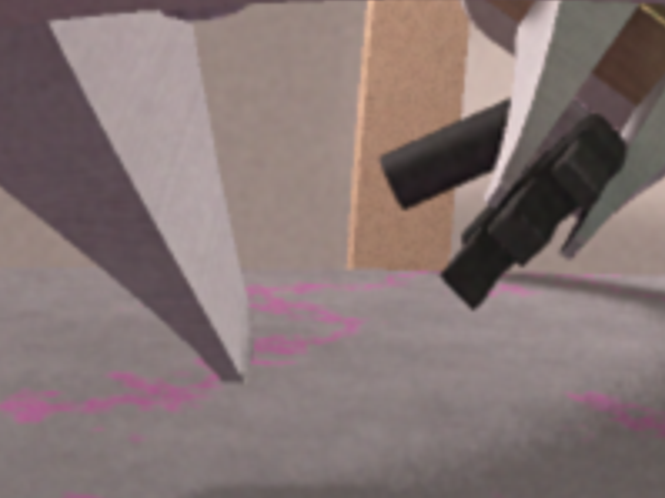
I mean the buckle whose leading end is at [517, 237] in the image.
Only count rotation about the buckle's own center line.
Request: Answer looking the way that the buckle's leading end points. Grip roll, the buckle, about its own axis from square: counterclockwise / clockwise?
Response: counterclockwise
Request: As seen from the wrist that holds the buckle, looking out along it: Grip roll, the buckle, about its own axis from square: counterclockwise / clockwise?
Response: counterclockwise
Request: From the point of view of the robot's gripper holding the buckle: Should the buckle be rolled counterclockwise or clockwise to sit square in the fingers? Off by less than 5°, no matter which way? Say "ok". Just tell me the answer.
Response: clockwise
